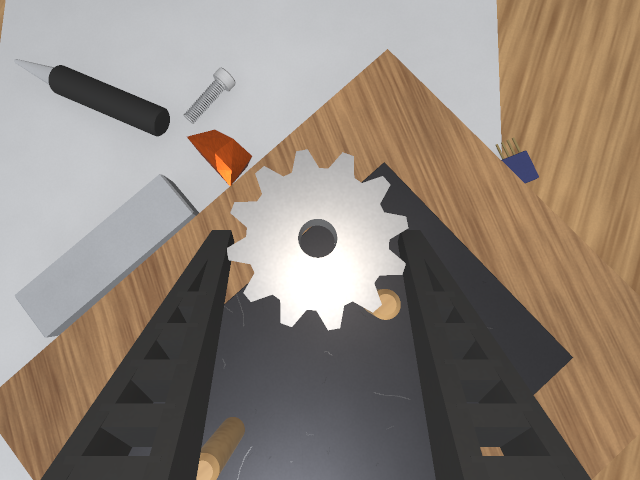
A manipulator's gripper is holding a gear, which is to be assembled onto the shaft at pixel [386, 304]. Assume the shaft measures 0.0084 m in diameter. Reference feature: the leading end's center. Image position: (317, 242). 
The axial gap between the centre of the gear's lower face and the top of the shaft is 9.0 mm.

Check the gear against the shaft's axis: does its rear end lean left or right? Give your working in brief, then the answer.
Leading end at (317, 242)
10 mm back along its center line: (317, 238)
If it were straight, that would be at (315, 236)
The difference has a component of 2.0 px right
At about 4.39 px/mm, that's 2.0 / 4.39 = 0.5 mm
Its rear end leans asin(0.5 / 10) = 3° that way, so its leading end points left
Final answer: Right

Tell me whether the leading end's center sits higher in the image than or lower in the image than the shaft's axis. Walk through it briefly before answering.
Leading end at (317, 242), shaft at (386, 304)
Gap along the axis ≈ 9.0 mm
Pushed straight on, it lands at (318, 246)
Its miss has a component of 57.8 px up in the image
Scale that way ≈ 3.63 px/mm
Offset = 57.8 / 3.63 = 15.9 mm
Final answer: Higher

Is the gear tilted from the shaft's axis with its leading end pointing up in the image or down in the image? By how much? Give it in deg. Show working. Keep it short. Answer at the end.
Leading end at (317, 242)
10 mm back along its center line: (317, 238)
If it were straight, that would be at (315, 236)
The difference has a component of 1.8 px down in the image
At about 4.35 px/mm, that's 1.8 / 4.35 = 0.4 mm
Its rear end leans asin(0.4 / 10) = 2° that way, so its leading end points up in the image
Final answer: 2 degrees up

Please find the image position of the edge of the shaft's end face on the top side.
(385, 294)

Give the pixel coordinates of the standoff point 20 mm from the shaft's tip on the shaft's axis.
(399, 307)

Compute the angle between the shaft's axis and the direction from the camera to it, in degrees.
8

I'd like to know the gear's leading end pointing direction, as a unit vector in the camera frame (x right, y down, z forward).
[0.00, 0.07, 1.00]

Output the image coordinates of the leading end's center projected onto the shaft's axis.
(391, 305)
